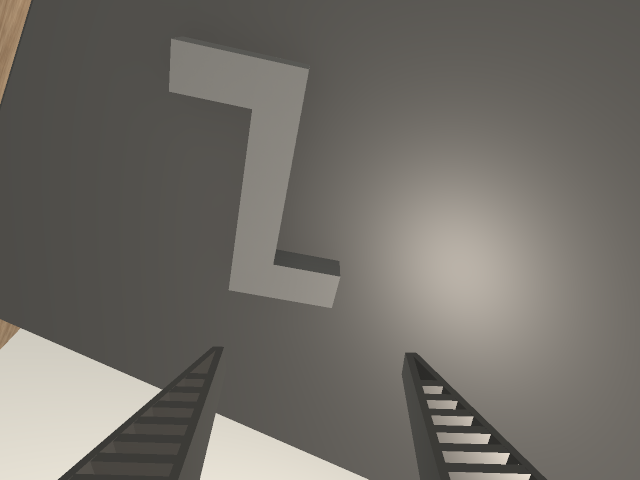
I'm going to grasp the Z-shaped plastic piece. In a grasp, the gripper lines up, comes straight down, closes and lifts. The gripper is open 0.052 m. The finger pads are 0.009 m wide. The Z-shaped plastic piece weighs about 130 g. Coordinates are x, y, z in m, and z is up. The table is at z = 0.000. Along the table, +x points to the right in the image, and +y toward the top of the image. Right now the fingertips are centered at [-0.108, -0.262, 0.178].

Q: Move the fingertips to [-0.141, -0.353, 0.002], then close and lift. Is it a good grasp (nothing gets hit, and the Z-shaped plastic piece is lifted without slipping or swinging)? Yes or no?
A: No

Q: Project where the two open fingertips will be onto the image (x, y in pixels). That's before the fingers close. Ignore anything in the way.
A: [241, 282] and [310, 284]

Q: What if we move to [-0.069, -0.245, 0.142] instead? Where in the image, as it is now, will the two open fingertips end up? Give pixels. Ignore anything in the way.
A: [353, 249] and [504, 253]

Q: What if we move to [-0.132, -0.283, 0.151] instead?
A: [180, 349] and [321, 353]

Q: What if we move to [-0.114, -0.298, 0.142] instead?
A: [238, 363] and [366, 367]

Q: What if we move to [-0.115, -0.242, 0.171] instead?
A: [198, 289] and [381, 295]

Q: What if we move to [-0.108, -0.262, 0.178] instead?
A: [224, 359] and [403, 364]

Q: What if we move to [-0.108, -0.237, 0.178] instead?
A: [215, 286] and [411, 292]

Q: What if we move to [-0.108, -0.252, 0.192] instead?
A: [207, 368] and [412, 374]
